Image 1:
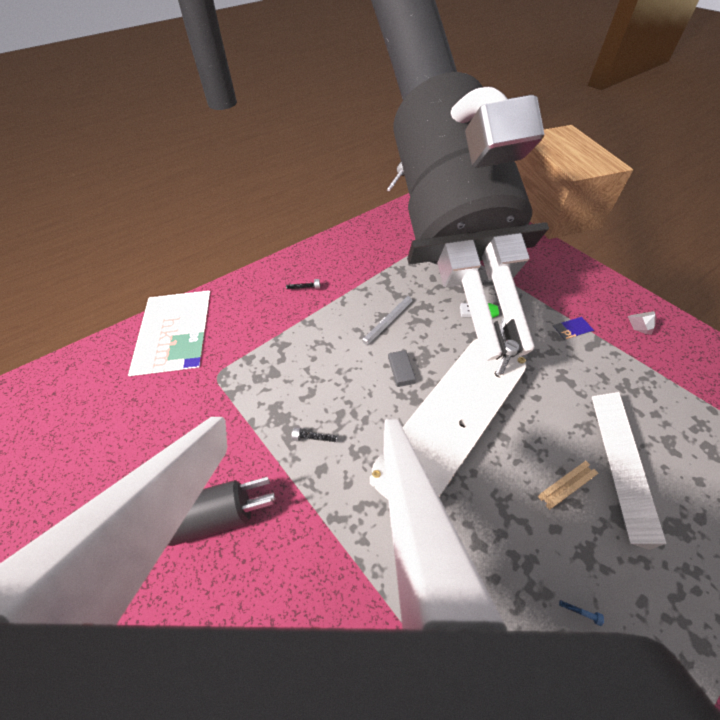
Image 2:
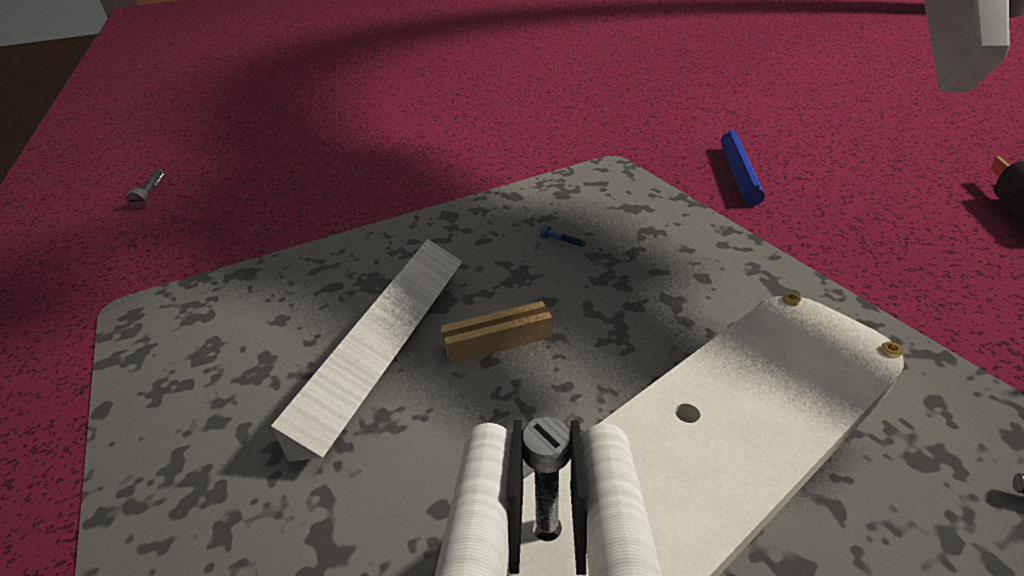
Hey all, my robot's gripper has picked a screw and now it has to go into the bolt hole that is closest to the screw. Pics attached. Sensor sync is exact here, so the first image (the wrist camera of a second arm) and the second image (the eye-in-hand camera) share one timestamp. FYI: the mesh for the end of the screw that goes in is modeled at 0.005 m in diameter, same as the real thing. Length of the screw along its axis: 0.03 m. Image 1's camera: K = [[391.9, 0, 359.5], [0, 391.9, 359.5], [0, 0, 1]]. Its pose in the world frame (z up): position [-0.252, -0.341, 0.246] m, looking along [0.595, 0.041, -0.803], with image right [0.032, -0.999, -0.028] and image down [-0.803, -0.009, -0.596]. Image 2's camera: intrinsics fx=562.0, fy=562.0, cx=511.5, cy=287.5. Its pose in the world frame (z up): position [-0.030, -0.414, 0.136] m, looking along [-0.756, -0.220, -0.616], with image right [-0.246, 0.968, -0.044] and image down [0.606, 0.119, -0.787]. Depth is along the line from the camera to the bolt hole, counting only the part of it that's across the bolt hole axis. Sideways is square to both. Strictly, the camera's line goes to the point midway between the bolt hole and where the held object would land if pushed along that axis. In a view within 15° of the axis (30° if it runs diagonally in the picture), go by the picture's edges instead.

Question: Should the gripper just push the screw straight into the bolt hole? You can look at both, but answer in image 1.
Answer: Yes. It's lined up and straight, so slide it straight in.
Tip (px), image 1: (499, 372)
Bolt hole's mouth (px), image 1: (498, 374)
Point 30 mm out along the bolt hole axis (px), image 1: (510, 347)
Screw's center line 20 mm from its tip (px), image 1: (507, 355)
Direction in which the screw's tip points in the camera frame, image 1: [0.03, 0.60, 0.80]
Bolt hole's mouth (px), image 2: (547, 527)
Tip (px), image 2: (547, 522)
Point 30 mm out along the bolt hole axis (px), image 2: (546, 443)
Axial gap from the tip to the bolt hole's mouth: 1.9 mm
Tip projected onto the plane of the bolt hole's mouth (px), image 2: (547, 527)
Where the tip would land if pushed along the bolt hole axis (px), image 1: (498, 374)
